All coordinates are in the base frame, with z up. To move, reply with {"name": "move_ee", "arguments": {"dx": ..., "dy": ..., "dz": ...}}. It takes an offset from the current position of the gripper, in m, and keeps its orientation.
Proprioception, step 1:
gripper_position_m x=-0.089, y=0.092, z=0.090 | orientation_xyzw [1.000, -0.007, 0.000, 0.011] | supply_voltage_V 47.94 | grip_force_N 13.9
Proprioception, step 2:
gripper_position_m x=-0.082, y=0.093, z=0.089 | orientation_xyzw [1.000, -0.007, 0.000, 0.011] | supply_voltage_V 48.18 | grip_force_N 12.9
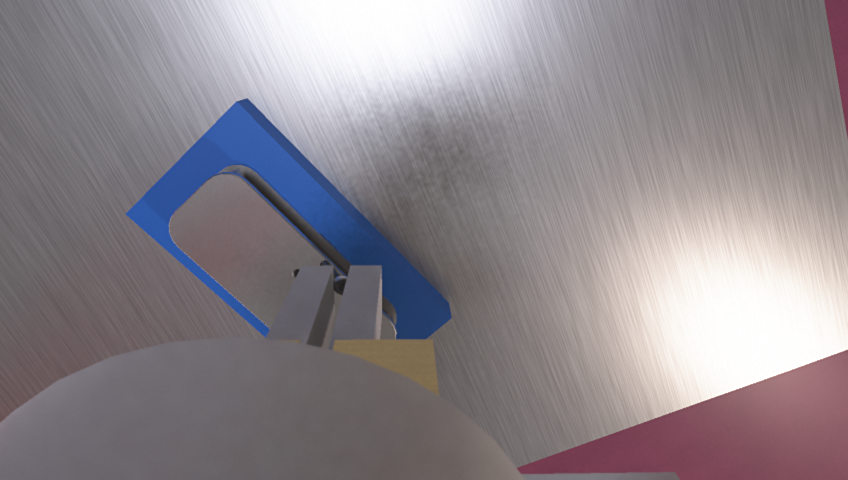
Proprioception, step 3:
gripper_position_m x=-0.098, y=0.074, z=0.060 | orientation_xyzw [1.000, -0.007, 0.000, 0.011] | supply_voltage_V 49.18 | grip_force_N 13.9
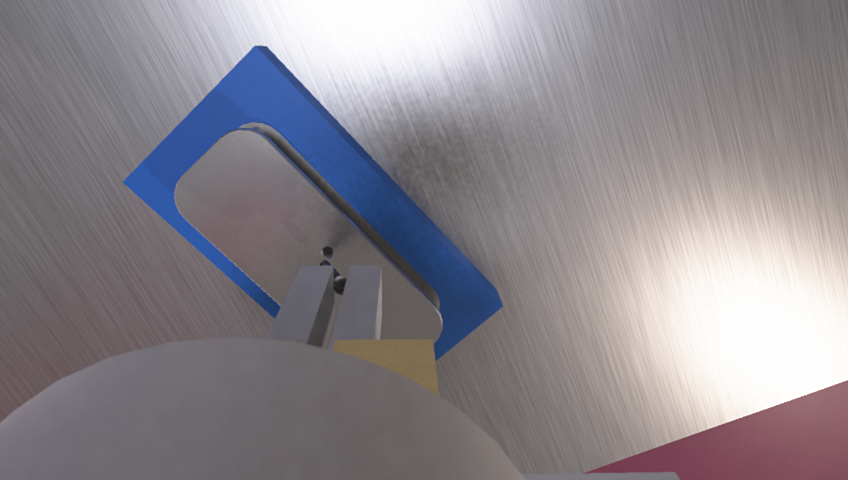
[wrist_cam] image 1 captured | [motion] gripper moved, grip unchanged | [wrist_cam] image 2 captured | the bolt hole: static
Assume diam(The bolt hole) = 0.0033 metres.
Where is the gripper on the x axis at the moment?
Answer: -0.098
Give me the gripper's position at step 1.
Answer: x=-0.089, y=0.092, z=0.090
